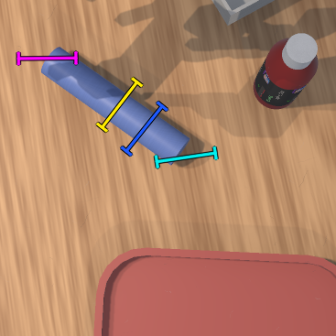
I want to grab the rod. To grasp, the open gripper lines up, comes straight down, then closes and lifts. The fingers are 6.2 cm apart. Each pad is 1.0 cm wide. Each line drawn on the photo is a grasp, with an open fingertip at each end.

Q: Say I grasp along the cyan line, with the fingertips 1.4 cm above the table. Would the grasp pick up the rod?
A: No
